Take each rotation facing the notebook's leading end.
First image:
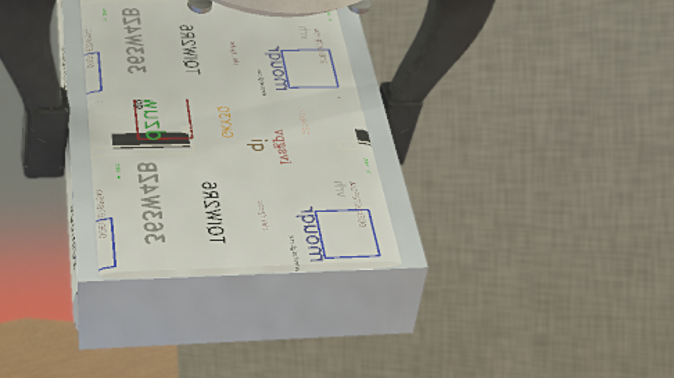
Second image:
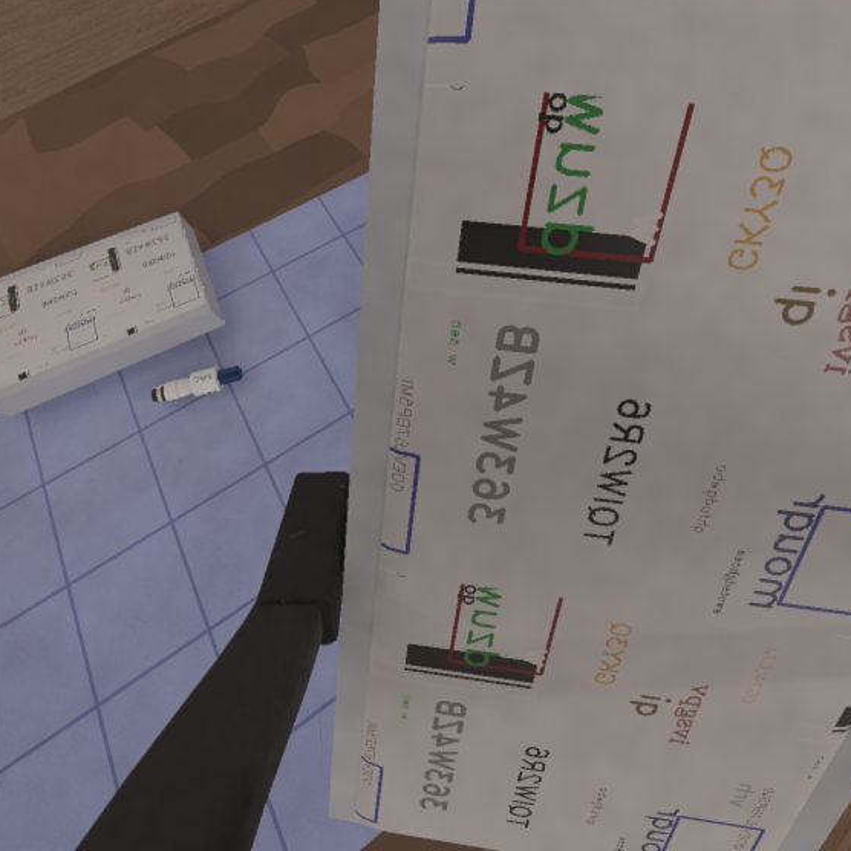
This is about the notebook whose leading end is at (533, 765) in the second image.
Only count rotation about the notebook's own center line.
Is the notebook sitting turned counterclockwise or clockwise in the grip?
Counterclockwise
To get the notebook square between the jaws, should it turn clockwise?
Yes
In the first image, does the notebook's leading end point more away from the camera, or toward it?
Toward
